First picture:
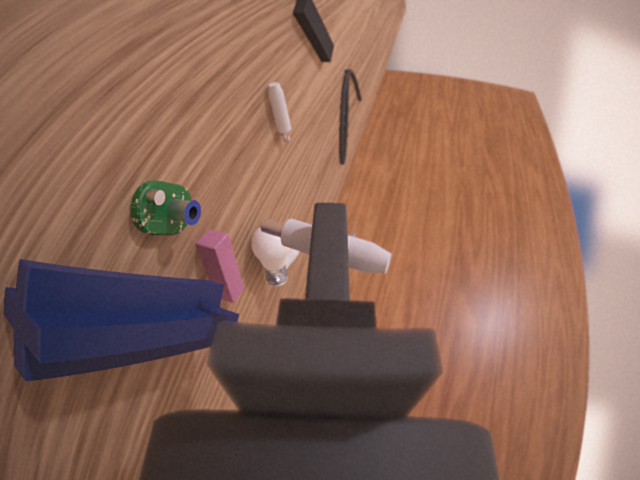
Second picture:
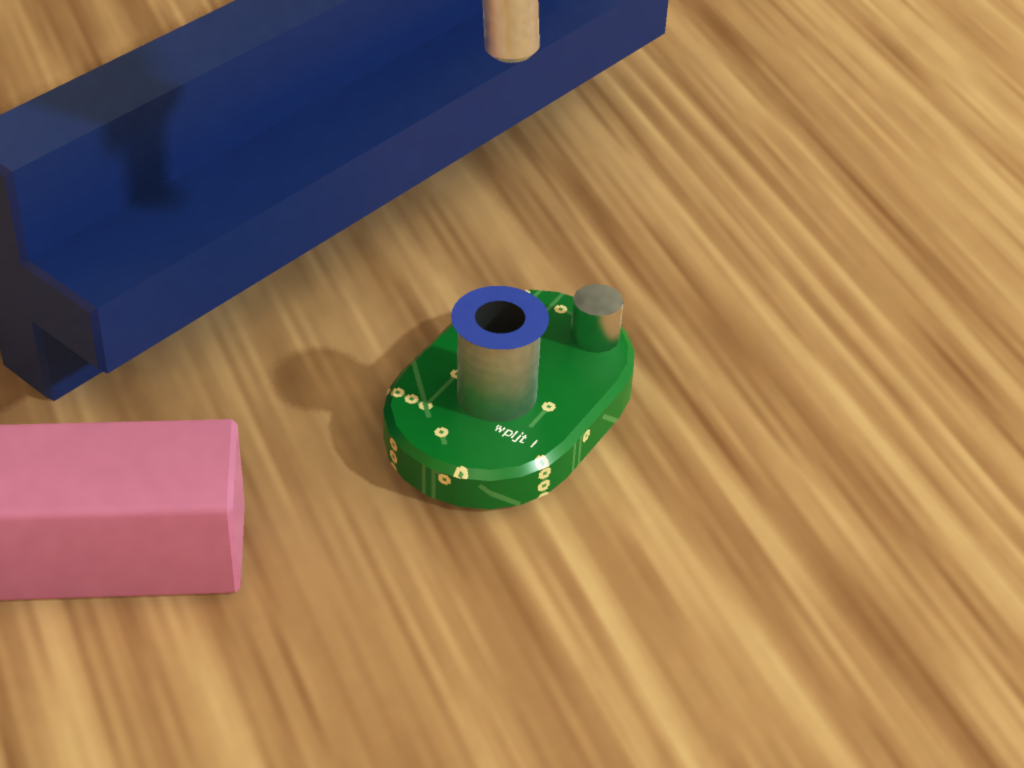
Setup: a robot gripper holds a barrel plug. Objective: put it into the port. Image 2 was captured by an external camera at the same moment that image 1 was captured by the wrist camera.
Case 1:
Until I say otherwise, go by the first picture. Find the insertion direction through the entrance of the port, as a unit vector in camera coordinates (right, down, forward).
[-0.95, -0.16, 0.28]
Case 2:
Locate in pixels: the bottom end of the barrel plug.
x=262, y=224
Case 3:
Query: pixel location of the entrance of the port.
x=193, y=212
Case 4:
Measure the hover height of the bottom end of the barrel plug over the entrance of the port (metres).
0.0353 m
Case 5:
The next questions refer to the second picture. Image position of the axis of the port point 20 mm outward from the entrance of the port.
x=506, y=174
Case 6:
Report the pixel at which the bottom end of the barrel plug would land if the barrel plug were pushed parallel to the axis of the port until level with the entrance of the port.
x=500, y=320
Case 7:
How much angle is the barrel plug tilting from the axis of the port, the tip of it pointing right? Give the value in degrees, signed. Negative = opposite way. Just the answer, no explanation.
4.4
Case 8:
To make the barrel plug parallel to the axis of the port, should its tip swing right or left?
Left
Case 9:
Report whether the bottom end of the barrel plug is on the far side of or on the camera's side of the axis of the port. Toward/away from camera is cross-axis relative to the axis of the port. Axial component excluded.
Camera's side
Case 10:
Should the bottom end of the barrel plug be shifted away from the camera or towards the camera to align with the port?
Away
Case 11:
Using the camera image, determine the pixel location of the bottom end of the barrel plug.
x=512, y=53
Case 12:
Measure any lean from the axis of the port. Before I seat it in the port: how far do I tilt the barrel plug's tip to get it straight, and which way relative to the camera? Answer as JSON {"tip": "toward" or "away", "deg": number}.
{"tip": "away", "deg": 4.9}
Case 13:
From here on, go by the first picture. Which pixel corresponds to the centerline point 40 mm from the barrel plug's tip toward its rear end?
x=362, y=255
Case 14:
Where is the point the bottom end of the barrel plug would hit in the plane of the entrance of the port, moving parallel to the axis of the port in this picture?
x=193, y=211
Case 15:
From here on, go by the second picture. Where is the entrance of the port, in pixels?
x=500, y=317
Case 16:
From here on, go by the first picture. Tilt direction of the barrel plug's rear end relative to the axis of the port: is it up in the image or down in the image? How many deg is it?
Down, 6.3 degrees
